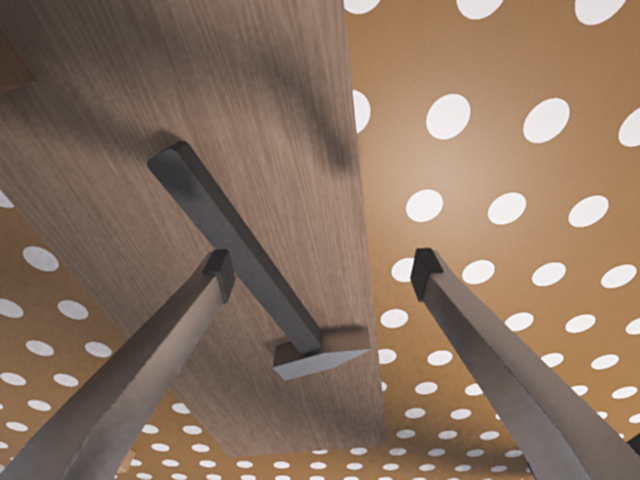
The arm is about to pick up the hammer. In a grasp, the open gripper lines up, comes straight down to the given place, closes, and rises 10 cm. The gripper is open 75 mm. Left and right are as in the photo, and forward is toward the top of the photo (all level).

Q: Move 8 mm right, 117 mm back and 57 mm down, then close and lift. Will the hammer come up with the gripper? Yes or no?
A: Yes

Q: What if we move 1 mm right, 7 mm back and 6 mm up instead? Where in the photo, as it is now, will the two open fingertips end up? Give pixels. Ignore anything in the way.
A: (234, 287) and (414, 286)

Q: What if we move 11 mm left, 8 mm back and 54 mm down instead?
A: (239, 217) and (366, 216)

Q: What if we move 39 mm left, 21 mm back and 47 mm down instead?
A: (193, 242) and (319, 241)

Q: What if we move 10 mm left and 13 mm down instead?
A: (218, 246) and (382, 245)

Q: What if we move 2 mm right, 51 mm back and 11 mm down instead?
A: (257, 324) and (394, 323)

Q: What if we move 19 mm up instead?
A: (220, 297) and (425, 296)
